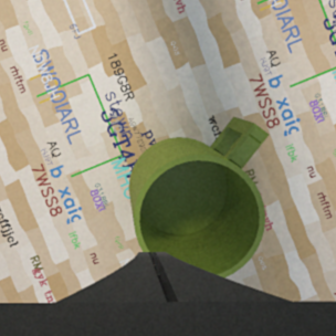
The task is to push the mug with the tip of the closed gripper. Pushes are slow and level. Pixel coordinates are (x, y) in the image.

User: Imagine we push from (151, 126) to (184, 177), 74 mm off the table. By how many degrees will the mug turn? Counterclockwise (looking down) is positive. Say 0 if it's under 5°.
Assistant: 0
